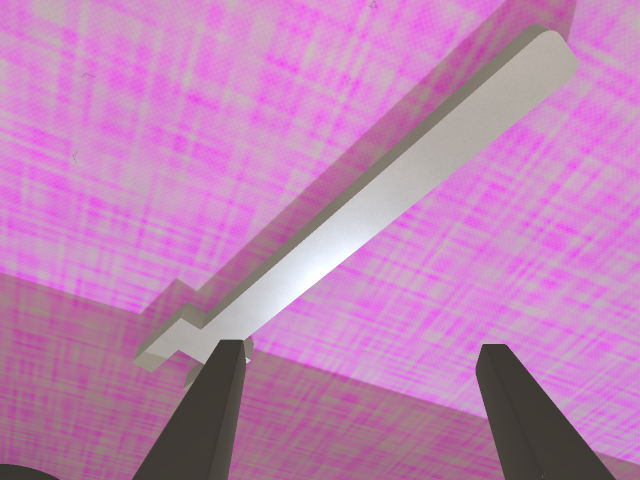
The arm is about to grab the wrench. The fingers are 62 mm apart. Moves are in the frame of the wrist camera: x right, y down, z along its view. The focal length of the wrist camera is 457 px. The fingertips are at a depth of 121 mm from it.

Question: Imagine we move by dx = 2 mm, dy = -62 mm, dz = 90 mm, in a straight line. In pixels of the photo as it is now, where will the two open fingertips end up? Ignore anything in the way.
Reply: (281, 170) and (415, 171)

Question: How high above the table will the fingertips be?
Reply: 1 mm

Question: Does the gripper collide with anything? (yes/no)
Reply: yes

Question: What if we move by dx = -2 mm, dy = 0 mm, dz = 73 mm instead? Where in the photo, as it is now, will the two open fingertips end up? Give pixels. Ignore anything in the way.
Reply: (268, 310) and (414, 312)

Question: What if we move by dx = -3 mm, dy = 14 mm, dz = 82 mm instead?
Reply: (268, 339) and (407, 342)

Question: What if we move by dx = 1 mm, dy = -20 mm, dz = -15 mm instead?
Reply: (240, 284) and (507, 288)

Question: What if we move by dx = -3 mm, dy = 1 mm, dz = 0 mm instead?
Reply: (232, 355) and (466, 360)
